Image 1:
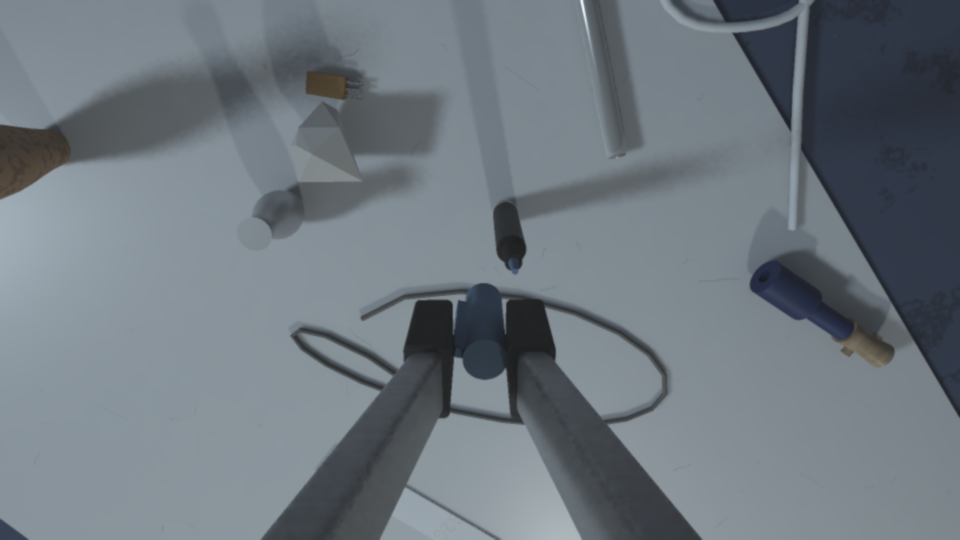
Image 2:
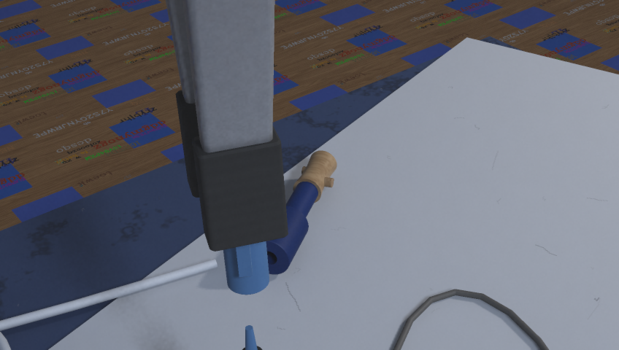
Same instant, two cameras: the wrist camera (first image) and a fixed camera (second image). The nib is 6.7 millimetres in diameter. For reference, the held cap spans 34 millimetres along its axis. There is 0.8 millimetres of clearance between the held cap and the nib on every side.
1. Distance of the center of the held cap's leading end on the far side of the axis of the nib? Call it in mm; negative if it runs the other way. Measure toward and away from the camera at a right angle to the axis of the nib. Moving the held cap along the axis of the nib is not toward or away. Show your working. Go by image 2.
Image 2: leading end at (248,282), nib at (248,327)
Image 1: leading end at (483,299), nib at (515,271)
Let g be the gap along the axis, d the offset away from image 2's camera, and s the offset to the right in image 2
s ≈ 1.1 mm
In image 2 it looks 10.7 mm out along the axis: 0.76 g + 0.66 d = 10.7
In image 1 it looks -9.9 mm across the axis (right is positive): 0.95 d - 0.32 s = -9.9
Solving: g = 22.8 mm, d = -10.1 mm
=> -10.1
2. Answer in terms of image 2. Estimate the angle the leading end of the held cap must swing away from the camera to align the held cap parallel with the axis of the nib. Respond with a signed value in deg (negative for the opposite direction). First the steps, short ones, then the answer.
Leading end at (248,282)
10 mm back along its center line: (244,248)
If it were straight, that would be at (244,248)
The difference has a component of 0.0 px nearer to the camera
At about 2.58 px/mm, that's 0.0 / 2.58 = 0.0 mm
Its tail end leans asin(0.0 / 10) = 0° that way
=> 0
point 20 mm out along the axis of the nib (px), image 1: (519,296)
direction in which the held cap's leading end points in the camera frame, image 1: [0.00, -0.34, 0.94]
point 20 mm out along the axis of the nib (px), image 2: (242,266)
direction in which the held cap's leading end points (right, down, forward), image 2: [0.05, 0.84, 0.54]
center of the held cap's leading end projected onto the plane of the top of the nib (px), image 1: (483,270)
